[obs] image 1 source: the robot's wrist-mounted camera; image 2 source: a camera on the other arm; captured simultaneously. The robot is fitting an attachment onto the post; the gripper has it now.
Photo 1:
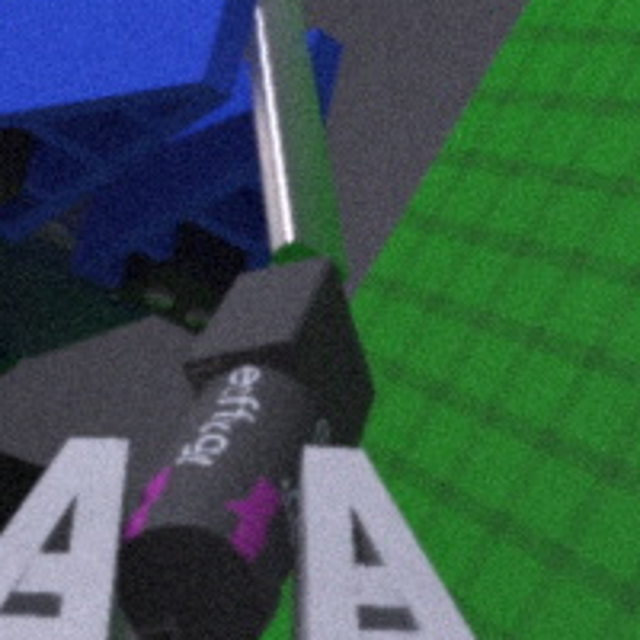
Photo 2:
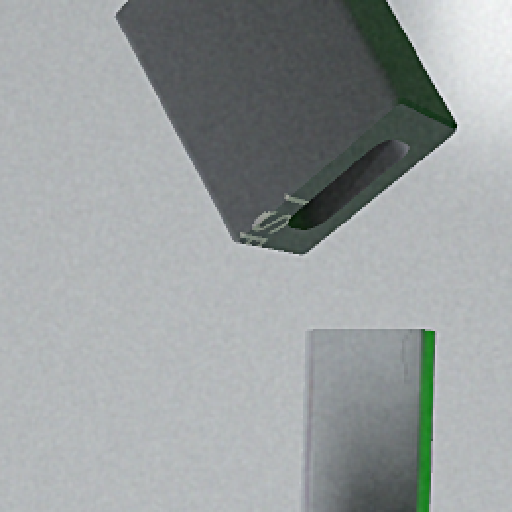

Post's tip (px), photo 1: (310, 266)
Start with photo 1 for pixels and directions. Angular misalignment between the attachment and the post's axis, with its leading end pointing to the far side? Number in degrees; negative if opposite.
27
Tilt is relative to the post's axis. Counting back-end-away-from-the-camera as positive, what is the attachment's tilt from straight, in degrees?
-27 degrees
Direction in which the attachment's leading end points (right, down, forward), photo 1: [0.25, -0.36, 0.90]
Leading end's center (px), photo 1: (307, 335)
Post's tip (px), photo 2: (370, 334)
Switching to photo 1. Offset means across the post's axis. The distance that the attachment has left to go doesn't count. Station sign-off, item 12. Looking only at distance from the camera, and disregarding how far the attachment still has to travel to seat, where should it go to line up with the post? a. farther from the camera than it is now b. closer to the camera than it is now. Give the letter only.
a
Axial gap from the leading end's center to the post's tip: 10.8 mm
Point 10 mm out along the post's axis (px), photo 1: (320, 336)
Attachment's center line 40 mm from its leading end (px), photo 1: (206, 556)
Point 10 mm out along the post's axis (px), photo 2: (374, 197)
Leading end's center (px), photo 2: (347, 186)
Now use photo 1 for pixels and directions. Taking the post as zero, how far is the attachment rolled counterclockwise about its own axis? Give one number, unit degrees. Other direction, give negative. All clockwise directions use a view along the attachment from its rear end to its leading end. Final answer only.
-25
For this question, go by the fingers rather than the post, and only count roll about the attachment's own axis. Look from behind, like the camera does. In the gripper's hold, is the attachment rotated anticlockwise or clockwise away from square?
It's rotated anticlockwise by 21 degrees.
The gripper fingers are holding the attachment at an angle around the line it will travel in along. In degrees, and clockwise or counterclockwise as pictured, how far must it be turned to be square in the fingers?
21 degrees, clockwise
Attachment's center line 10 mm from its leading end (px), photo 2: (285, 75)
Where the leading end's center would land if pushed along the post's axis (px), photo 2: (342, 334)
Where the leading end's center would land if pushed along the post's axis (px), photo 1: (296, 258)
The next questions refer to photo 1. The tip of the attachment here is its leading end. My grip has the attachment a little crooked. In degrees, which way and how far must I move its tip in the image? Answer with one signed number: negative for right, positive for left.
14°
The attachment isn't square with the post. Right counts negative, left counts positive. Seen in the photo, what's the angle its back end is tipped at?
14°
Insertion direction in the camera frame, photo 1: [-0.06, -0.72, 0.69]
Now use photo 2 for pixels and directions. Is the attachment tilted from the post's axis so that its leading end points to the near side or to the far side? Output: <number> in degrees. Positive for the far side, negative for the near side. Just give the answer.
-8
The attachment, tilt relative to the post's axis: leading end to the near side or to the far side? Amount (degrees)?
Near side, 8 degrees
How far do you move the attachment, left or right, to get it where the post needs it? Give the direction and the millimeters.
2.0 mm right
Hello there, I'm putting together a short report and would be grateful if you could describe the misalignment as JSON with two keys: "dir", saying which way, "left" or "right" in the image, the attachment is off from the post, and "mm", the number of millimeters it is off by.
{"dir": "left", "mm": 2.0}
